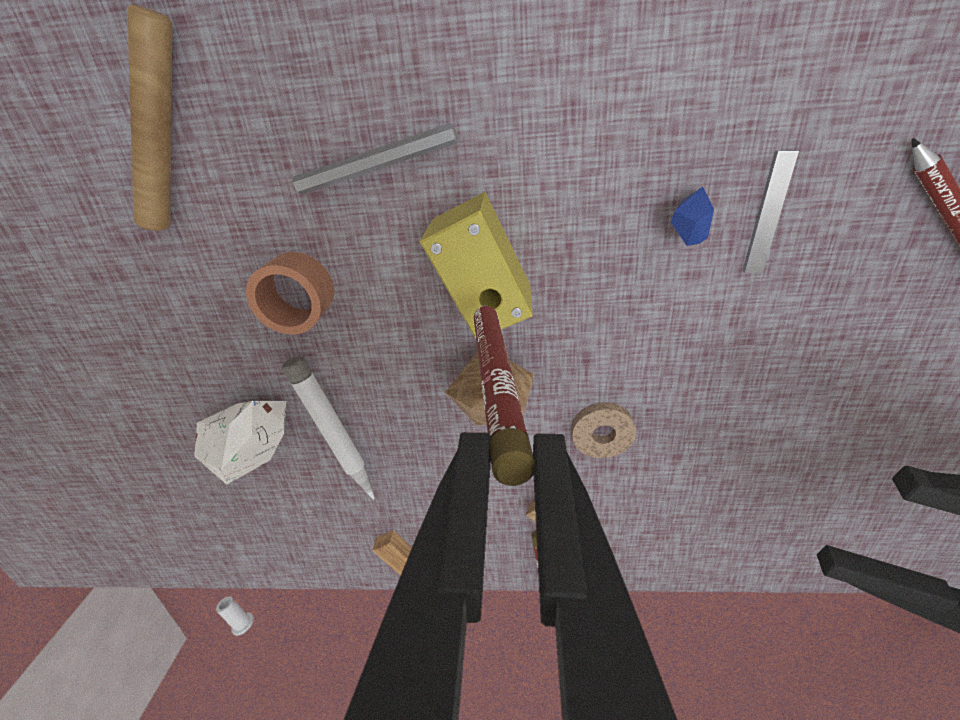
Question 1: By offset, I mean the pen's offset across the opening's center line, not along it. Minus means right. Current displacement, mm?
2.6 mm
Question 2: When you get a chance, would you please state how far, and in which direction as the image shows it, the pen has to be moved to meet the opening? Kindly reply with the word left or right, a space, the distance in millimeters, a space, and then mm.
right 2.6 mm
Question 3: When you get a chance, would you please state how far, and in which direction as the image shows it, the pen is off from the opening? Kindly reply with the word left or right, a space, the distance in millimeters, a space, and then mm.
left 2.6 mm
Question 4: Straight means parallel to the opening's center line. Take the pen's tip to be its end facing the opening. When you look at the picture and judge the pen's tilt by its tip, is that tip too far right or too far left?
The tip is too far left.
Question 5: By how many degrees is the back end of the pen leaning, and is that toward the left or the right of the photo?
6°, toward the right.
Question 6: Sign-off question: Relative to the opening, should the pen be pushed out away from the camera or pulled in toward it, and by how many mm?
Out away from the camera, 2.9 mm
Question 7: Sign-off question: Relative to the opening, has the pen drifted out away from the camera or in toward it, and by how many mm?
In toward the camera, 2.9 mm
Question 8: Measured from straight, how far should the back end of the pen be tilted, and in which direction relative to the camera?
5°, away from the camera
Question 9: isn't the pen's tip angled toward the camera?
no
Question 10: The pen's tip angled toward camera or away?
away
